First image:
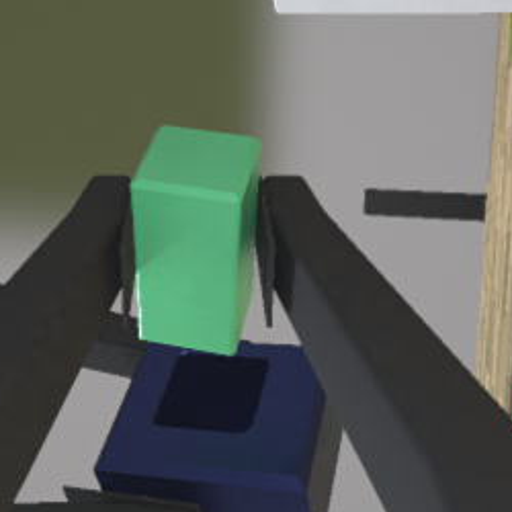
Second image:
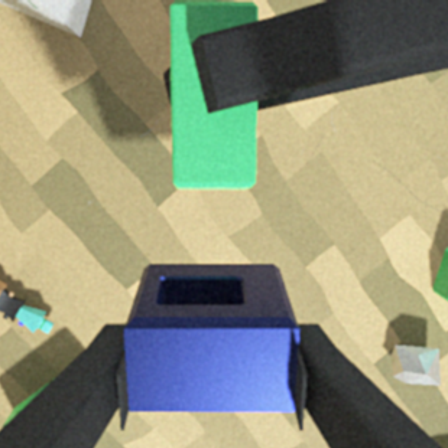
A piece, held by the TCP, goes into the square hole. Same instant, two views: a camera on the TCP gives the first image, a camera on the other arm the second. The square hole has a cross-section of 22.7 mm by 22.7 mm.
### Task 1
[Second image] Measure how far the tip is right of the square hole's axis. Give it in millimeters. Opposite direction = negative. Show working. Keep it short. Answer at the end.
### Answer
Tip at (213, 188), square hole at (200, 289)
Gap along the axis ≈ 26.0 mm
Pushed straight in, it lands at (213, 286)
Its miss has a component of 12.5 px right
Scale that way ≈ 3.73 px/mm
Offset = 12.5 / 3.73 = 3.4 mm
So: +3.4
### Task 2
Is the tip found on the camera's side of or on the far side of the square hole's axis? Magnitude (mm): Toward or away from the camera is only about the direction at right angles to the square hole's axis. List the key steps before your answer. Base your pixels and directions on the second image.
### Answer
The second image: tip at (213, 188), square hole at (200, 289)
The first image: tip at (197, 317), square hole at (211, 389)
Let g be the gap along the axis, d the offset away from the second image's camera, and s the offset to the right in the second image
s ≈ 3.4 mm
In the second image it looks 25.5 mm out along the axis: 0.94 g + 0.33 d = 25.5
In the first image it looks 1.2 mm across the axis (right is positive): 0.9 d - 0.43 s = 1.2
Solving: g = 26.1 mm, d = 3.0 mm
So: far side, 3.0 mm
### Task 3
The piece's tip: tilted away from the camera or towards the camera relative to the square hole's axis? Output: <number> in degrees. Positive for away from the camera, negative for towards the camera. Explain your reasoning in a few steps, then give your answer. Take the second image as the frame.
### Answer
If it were straight, the piece would be seen about 80° from end-on
It's seen about 92° from end-on
Its tail end leans 92 - 80 = 12° away from the camera, so its tip points towards the camera
So: -12
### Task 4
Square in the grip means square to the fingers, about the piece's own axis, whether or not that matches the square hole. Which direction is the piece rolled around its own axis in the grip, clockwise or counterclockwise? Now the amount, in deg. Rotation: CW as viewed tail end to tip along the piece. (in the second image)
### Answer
clockwise, 14°
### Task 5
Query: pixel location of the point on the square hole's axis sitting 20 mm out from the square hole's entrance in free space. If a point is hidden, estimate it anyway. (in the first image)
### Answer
(194, 326)
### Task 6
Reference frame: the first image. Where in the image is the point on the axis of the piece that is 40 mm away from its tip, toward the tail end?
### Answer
(197, 159)
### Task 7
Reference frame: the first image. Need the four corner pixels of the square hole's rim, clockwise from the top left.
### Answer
(179, 351), (269, 356), (248, 432), (150, 423)
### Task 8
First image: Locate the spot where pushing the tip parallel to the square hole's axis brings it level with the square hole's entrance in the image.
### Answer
(220, 401)
